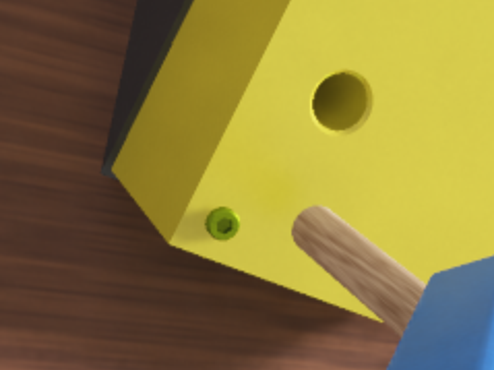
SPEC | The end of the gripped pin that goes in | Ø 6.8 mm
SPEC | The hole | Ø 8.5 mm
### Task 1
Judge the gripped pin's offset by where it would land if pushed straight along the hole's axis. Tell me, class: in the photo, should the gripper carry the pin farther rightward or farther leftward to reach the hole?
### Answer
It should carry it farther rightward.
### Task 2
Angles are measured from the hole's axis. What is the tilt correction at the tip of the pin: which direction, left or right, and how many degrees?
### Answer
Right, 1.6°
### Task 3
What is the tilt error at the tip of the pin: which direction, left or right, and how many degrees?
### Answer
Left, 1.6°
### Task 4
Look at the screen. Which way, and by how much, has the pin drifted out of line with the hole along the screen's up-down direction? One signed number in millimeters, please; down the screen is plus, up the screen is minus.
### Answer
+15 mm
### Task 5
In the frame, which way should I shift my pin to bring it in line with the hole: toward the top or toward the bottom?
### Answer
top
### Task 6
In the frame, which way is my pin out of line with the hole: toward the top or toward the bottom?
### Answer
bottom
